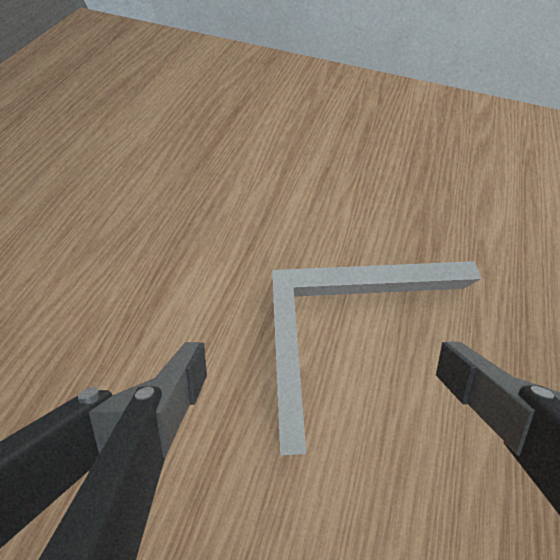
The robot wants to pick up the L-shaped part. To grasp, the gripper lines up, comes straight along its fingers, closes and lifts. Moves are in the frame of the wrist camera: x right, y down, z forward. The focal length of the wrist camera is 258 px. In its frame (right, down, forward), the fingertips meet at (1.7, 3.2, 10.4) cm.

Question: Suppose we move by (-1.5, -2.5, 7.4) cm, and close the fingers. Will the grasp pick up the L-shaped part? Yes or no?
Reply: Yes
